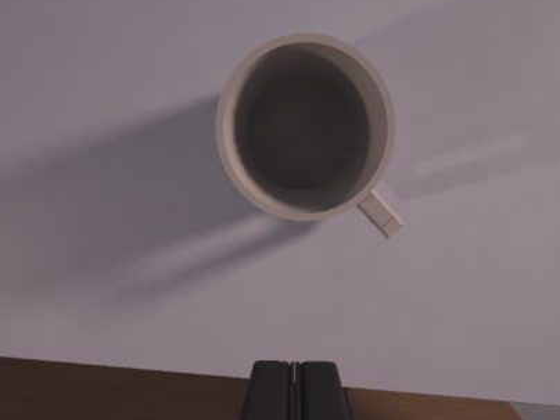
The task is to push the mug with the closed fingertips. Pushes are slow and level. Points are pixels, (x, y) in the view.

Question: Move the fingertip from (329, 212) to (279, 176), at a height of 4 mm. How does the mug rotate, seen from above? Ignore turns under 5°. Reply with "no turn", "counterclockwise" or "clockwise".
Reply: clockwise
